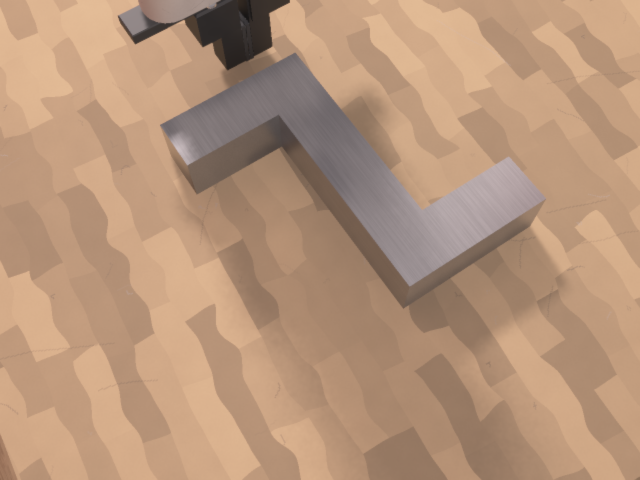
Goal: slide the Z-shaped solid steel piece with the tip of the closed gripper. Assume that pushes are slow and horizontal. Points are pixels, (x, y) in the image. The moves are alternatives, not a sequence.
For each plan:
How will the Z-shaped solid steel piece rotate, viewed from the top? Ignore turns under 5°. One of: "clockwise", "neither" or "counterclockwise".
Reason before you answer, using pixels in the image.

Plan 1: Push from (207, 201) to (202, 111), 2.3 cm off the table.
Center of mass: (347, 176)
Looking along the push, its line passes 6.5 cm left of the center of mass.
Pushing on the left turns it clockwise.
Answer: clockwise

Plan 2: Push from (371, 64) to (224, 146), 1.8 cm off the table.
Center of mass: (347, 176)
Looking along the push, its line passes 4.4 cm right of the center of mass.
Pushing on the right turns it counterclockwise.
Answer: counterclockwise

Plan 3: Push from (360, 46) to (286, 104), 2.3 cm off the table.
Center of mass: (347, 176)
Looking along the push, its line passes 4.5 cm right of the center of mass.
Pushing on the right turns it counterclockwise.
Answer: counterclockwise

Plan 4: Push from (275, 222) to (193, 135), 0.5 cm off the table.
Center of mass: (347, 176)
Looking along the push, its line passes 3.8 cm left of the center of mass.
Pushing on the left turns it clockwise.
Answer: clockwise

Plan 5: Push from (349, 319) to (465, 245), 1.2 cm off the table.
Center of mass: (347, 176)
Looking along the push, its line passes 5.8 cm right of the center of mass.
Pushing on the right turns it counterclockwise.
Answer: counterclockwise

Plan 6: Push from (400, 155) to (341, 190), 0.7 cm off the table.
Center of mass: (347, 176)
Looking along the push, its line passes 0.2 cm left of the center of mass.
That leaves almost no lever to turn it.
Answer: neither

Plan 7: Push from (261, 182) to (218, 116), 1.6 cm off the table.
Center of mass: (347, 176)
Looking along the push, its line passes 3.6 cm left of the center of mass.
Pushing on the left turns it clockwise.
Answer: clockwise

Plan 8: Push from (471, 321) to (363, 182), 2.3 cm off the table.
Center of mass: (347, 176)
Looking along the push, its line passes 0.1 cm right of the center of mass.
That leaves almost no lever to turn it.
Answer: neither
